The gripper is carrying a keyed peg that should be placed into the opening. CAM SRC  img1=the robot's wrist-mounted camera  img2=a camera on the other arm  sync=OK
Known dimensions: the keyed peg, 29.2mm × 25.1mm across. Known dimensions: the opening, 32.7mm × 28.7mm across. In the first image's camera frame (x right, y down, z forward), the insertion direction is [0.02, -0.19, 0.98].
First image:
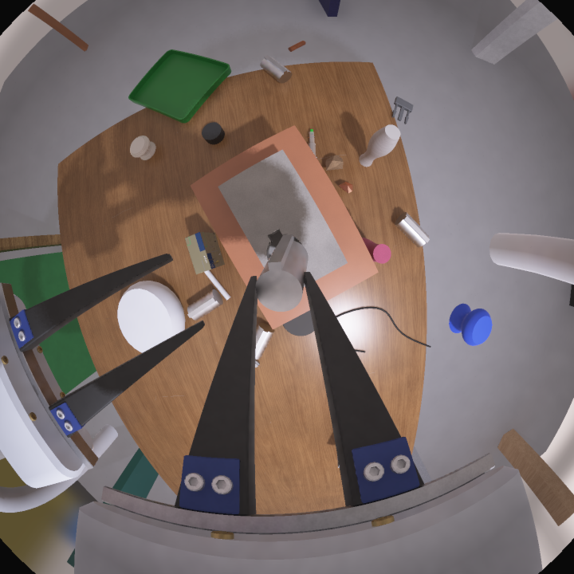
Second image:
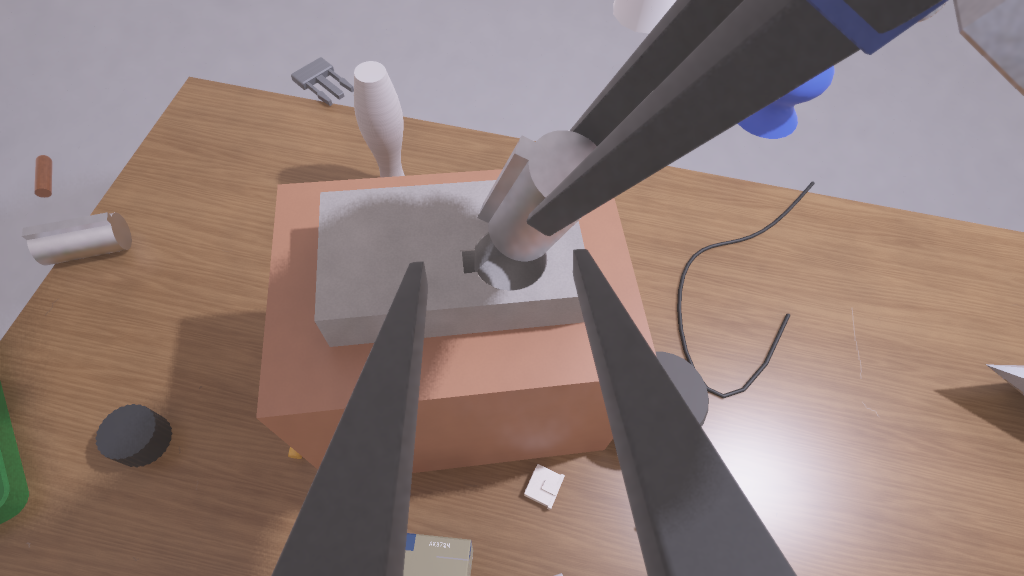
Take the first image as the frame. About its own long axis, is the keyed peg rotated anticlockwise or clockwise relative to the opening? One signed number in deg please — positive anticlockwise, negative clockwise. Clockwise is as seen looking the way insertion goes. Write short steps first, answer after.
Across its tip, its midline runs from (273,258) to (308,256)
Matched to the opening, that would run from (275,264) to (305,249)
So it's rolled about 25° clockwise
Answer: -25
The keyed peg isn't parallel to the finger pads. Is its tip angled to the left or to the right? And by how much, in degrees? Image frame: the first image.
Right, 11°
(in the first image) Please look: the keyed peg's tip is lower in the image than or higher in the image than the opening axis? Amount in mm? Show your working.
Tip at (290,257), opening at (285,253)
Gap along the axis ≈ 15.4 mm
Pushed straight in, it lands at (290,256)
Its miss has a component of 2.9 px toward the bottom of the picture
Scale that way ≈ 1.3 px/mm
Offset = 2.9 / 1.3 = 2.2 mm
Answer: Lower, 2.2 mm
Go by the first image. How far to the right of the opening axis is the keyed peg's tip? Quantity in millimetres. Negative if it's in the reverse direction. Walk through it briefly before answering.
Tip at (290,257), opening at (285,253)
Gap along the axis ≈ 15.4 mm
Pushed straight in, it lands at (290,256)
Its miss has a component of 5.4 px to the right
Scale that way ≈ 1.31 px/mm
Offset = 5.4 / 1.31 = 4.1 mm
Answer: 4.1
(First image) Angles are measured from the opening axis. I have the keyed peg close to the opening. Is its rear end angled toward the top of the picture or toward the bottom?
Bottom
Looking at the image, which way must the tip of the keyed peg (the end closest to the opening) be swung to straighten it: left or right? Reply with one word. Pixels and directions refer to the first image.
left
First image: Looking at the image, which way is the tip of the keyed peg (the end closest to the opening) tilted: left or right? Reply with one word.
right
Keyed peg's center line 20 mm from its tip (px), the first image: (286,269)
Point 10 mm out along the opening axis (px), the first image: (284,253)
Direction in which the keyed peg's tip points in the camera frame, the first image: [0.14, -0.48, 0.87]
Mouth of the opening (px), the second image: (509,257)
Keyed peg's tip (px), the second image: (521,229)
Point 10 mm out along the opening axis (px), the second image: (510,243)
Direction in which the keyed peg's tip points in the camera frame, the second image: [-0.28, 0.26, 0.92]
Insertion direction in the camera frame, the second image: [-0.05, 0.49, 0.87]
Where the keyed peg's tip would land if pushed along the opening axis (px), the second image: (519,251)
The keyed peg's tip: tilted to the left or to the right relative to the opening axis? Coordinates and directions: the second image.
Left
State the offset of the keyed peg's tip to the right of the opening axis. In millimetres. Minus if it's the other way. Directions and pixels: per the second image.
3.4
